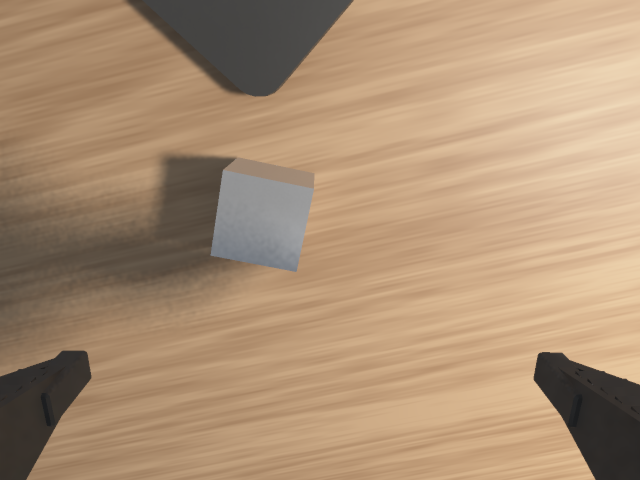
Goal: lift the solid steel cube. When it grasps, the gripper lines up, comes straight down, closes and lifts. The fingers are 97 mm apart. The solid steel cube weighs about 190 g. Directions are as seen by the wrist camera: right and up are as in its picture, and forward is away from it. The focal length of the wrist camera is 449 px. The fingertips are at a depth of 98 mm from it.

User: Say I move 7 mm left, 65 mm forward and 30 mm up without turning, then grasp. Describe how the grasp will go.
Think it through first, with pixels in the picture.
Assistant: Open fingertips: [163, 231] and [430, 233]
Their height above the table: 13 mm
Way in: clear.
The fingers overlap it by 16 mm from their tips.
Width at the pads: 28 mm
Once gripped, the pads press on it head-on.
Weight: about 190 g
Center of mass: [265, 211], 8 mm horizontally from the middle of where it's gripped
The pads can hold that.
Answer: It's held firmly, and lifts cleanly.
